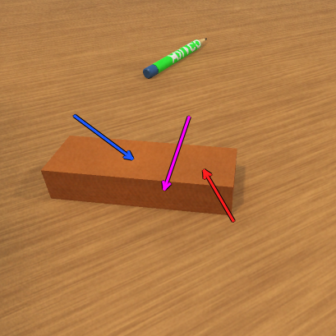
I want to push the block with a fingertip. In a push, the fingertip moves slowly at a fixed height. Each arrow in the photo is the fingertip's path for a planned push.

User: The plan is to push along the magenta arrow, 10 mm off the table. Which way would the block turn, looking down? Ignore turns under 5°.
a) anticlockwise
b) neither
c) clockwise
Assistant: c
